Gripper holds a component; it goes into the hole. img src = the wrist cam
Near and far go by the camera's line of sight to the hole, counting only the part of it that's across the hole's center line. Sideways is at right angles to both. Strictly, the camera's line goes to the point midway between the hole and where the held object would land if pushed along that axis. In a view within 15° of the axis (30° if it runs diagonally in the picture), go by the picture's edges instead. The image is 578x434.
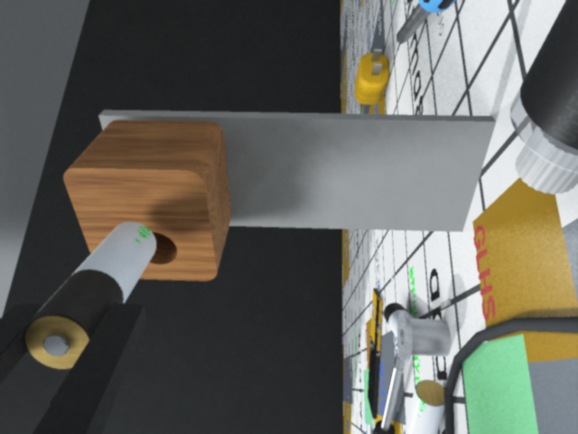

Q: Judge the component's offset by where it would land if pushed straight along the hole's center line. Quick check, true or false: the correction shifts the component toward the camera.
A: False
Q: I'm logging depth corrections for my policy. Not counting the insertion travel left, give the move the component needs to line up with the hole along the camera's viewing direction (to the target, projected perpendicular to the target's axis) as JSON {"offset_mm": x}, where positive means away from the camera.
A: {"offset_mm": 8.1}
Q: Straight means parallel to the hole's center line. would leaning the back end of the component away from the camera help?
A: yes
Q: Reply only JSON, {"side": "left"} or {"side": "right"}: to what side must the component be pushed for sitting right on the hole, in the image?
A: {"side": "right"}
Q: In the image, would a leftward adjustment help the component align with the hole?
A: No
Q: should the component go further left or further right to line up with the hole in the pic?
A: further right
